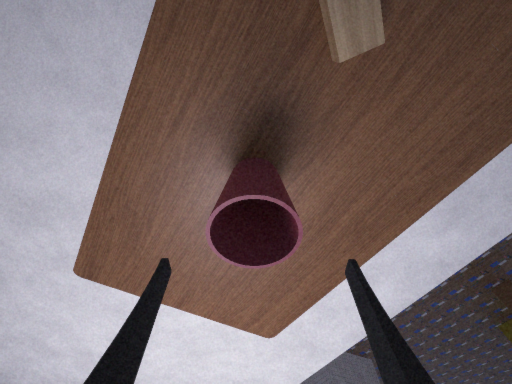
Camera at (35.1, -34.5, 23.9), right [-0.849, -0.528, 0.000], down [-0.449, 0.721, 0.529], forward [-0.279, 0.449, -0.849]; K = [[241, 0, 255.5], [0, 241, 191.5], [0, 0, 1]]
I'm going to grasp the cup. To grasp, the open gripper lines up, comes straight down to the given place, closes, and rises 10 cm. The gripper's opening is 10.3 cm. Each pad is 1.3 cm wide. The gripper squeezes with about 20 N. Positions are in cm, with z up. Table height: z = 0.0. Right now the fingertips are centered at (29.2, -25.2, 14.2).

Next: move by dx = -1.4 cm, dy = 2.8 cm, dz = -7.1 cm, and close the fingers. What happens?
It's held firmly, and lifts cleanly.

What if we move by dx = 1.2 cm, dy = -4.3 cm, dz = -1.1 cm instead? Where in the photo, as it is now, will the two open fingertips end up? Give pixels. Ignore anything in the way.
(184, 192) and (380, 193)

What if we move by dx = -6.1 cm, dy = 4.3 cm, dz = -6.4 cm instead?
(233, 261) and (341, 261)

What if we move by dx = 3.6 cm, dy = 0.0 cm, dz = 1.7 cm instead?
(87, 264) and (301, 266)

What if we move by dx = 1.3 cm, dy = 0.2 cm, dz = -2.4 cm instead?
(161, 230) and (317, 231)

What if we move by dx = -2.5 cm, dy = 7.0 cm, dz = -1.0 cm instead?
(170, 319) and (303, 320)

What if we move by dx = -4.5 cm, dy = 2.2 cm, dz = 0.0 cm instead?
(220, 307) and (373, 308)

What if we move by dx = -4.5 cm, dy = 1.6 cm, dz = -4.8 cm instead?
(231, 249) and (355, 250)
